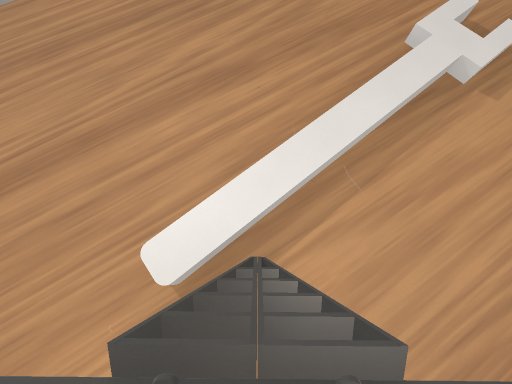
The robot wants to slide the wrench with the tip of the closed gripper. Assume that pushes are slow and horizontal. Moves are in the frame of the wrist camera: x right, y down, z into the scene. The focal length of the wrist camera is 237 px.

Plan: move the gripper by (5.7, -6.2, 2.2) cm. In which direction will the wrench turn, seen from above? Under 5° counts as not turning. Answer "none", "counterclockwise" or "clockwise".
none
